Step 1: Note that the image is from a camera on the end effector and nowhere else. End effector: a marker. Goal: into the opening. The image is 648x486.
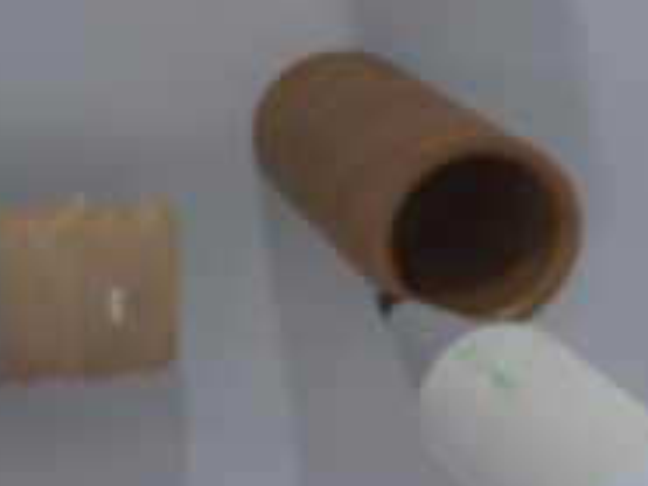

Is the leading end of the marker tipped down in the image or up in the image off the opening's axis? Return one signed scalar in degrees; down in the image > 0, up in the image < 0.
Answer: 0

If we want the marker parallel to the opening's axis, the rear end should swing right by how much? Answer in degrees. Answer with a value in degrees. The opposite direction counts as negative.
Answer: -2

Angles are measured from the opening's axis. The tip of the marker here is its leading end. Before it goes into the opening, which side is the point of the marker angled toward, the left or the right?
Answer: It's angled toward the left.

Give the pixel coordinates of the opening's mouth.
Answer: [481, 239]

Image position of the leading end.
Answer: [382, 298]

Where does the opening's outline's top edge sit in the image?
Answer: [472, 157]

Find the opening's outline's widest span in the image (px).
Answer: 176 px

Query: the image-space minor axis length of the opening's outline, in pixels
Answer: 156 px

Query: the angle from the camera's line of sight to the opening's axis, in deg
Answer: 26 degrees

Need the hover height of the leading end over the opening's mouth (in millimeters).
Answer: 14 mm

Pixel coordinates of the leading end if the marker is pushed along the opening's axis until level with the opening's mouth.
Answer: [347, 263]

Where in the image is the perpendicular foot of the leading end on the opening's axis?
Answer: [521, 270]

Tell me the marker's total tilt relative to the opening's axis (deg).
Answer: 2 degrees
